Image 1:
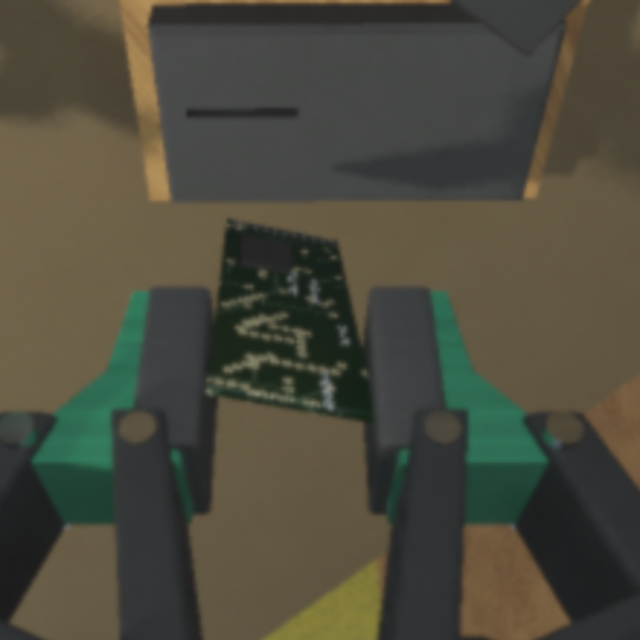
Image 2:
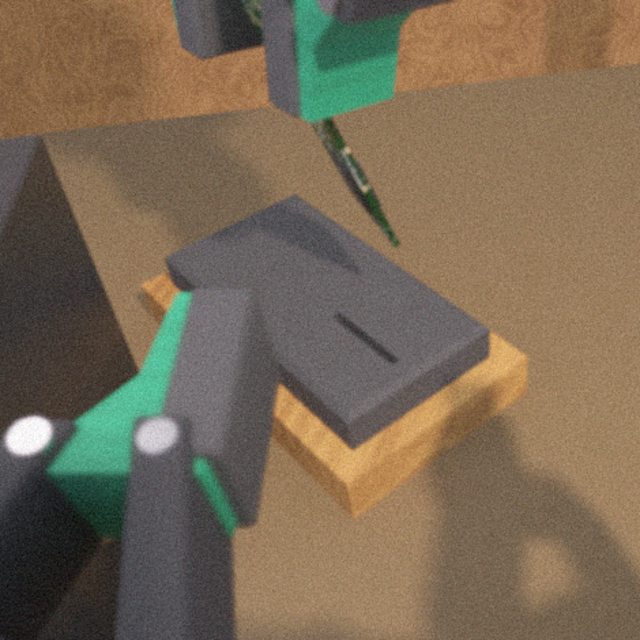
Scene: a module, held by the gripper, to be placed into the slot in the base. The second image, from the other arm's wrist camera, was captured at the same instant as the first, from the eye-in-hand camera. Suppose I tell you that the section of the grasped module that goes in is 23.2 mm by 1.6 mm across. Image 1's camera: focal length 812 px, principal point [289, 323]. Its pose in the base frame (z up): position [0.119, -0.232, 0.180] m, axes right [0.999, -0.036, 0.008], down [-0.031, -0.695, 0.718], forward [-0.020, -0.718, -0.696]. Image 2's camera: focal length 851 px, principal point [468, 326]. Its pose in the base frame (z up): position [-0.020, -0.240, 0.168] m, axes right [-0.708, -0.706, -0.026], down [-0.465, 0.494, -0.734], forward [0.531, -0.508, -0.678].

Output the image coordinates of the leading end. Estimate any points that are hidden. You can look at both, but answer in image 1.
[281, 232]

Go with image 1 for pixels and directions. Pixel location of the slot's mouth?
[242, 113]

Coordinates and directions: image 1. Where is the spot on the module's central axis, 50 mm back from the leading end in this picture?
[288, 349]

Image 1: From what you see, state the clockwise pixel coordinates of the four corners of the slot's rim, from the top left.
[185, 108], [298, 108], [298, 117], [186, 118]

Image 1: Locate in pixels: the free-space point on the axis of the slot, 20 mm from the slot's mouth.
[238, 167]

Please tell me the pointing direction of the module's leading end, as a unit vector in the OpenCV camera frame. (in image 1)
[-0.03, -0.45, 0.89]

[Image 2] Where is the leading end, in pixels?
[375, 219]

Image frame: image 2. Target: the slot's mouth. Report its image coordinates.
[364, 337]

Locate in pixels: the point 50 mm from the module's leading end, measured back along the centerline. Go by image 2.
[280, 49]

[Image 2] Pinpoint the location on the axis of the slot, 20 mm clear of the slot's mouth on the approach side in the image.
[355, 273]

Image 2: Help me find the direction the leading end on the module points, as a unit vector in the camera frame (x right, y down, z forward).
[0.28, 0.55, 0.79]

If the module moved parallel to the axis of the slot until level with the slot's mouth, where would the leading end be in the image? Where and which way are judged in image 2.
[385, 296]

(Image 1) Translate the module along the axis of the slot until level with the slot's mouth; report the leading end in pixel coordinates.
[281, 164]

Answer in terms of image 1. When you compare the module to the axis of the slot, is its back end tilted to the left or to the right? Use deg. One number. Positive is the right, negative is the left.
0

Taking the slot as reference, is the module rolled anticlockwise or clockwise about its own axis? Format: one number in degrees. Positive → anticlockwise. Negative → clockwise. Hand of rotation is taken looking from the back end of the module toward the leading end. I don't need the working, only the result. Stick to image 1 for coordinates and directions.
-13

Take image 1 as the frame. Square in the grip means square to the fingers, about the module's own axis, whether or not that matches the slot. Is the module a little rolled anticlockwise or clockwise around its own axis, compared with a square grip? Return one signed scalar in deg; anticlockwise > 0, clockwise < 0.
-13

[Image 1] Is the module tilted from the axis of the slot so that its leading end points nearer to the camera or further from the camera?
further

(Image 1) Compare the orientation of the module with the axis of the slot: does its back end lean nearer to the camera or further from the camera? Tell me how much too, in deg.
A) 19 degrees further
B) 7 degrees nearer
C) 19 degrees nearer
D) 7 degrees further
C

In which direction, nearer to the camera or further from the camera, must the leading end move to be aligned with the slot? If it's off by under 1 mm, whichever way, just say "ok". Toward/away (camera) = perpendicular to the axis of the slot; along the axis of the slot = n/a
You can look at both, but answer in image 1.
nearer

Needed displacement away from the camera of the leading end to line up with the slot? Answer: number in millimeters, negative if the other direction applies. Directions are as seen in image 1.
-13

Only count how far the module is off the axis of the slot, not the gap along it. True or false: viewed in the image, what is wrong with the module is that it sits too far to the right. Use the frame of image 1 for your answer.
True

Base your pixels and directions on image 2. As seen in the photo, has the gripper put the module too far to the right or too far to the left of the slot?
It has put it too far to the right.
